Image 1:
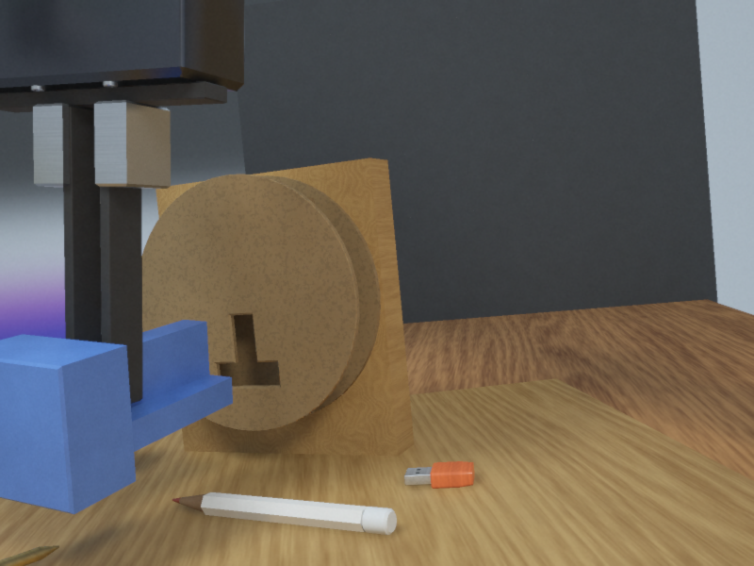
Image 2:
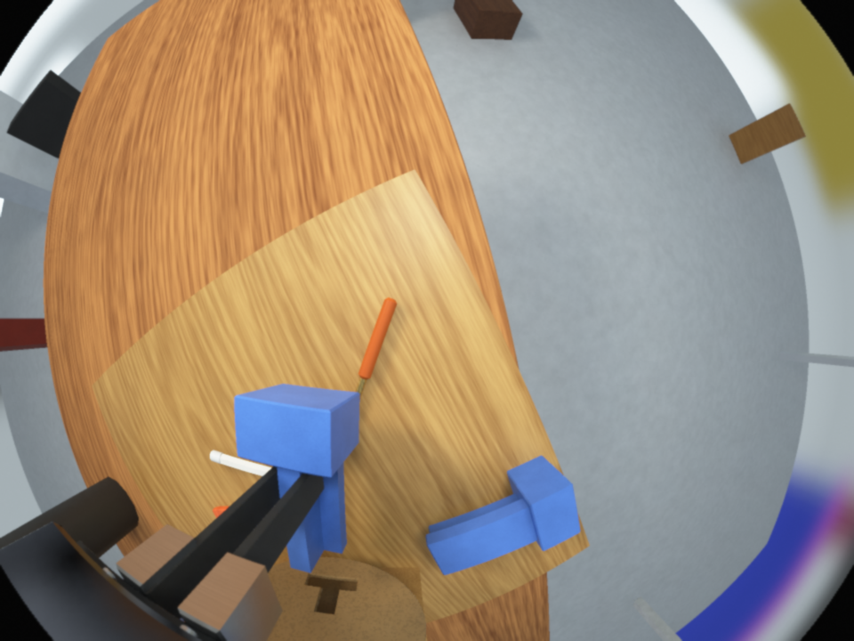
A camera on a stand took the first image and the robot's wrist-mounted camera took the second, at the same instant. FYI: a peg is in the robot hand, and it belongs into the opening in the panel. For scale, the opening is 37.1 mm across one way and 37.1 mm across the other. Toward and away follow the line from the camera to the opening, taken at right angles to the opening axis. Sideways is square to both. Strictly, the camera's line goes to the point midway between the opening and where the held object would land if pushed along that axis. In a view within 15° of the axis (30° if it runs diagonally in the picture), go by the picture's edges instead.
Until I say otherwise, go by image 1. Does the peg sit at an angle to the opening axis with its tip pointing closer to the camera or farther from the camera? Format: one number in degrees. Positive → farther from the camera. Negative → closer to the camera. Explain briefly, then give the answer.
If it were straight, the peg would be seen about 37° from end-on
It's seen about 40° from end-on
Its back end leans 40 - 37 = 3° farther from the camera, so its tip points closer to the camera
Answer: -3
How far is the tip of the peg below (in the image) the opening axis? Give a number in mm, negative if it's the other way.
-2.3
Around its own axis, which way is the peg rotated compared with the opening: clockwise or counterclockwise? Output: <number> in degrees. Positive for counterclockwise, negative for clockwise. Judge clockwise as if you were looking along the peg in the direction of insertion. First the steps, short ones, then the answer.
Across its tip, its midline runs from (196, 322) to (200, 395)
Matched to the opening, that would run from (193, 322) to (204, 396)
So it's rolled about 7° clockwise
Answer: -7
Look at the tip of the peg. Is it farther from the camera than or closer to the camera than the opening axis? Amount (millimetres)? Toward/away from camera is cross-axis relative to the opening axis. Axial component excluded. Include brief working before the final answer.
Image 1: tip at (198, 359), opening at (244, 351)
Image 2: tip at (311, 554), opening at (329, 593)
Let g be the gap along the axis, d the offset away from image 1's camera, and s the offset downward in image 1
s ≈ -2.3 mm
In image 1 it looks 20.7 mm out along the axis: 0.56 g + 0.83 d = 20.7
In image 2 it looks 27.5 mm out along the axis: 0.64 g - 0.09 d + 0.77 s = 27.5
Solving: g = 45.0 mm, d = -5.4 mm
Answer: 5.4 mm closer
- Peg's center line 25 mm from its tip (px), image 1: (163, 373)
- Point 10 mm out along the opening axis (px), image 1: (233, 354)
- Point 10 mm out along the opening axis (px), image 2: (327, 585)
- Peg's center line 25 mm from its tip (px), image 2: (307, 524)
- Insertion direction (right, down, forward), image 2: [-0.03, 1.00, 0.00]
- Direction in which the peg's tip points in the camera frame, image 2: [-0.05, 1.00, -0.07]
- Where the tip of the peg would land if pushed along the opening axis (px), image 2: (321, 596)
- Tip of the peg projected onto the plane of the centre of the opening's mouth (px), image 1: (251, 344)
